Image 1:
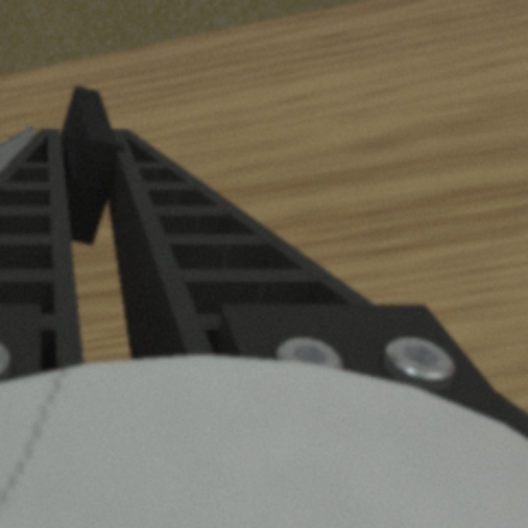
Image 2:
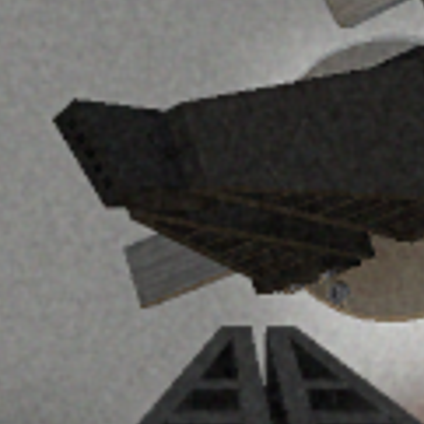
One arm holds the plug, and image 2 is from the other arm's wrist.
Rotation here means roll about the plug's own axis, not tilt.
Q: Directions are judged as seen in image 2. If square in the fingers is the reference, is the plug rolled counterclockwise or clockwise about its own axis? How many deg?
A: counterclockwise, 15°

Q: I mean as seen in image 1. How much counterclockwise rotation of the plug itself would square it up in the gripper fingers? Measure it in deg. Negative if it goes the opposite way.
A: 15

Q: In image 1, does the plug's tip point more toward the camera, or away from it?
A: away
